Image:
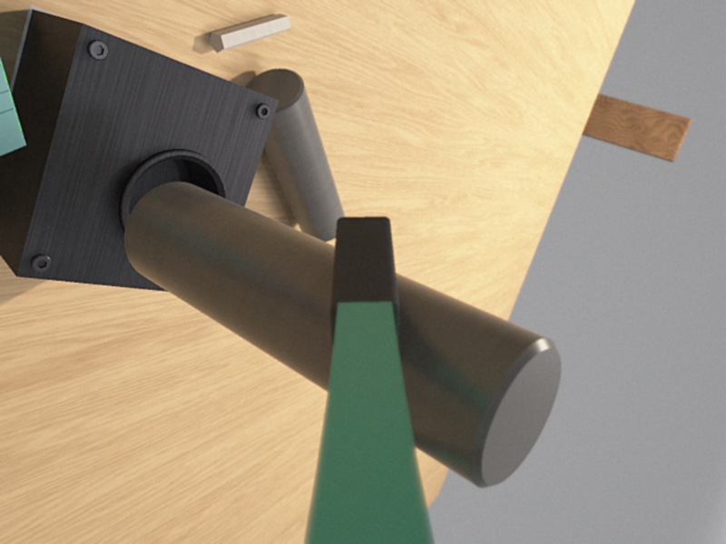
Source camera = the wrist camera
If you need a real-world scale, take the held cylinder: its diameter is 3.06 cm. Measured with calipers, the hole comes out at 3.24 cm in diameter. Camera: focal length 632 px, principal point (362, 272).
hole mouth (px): (178, 207)
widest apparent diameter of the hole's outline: 96 px
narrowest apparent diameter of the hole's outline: 85 px
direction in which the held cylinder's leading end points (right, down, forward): [-0.73, -0.33, 0.59]
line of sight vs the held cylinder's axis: 36.8°
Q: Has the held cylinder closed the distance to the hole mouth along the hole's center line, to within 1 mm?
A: no
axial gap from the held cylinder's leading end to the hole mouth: 23 mm
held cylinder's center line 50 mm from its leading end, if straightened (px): (260, 295)
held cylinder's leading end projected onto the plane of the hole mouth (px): (137, 207)
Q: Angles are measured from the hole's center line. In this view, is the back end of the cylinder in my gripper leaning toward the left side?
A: No
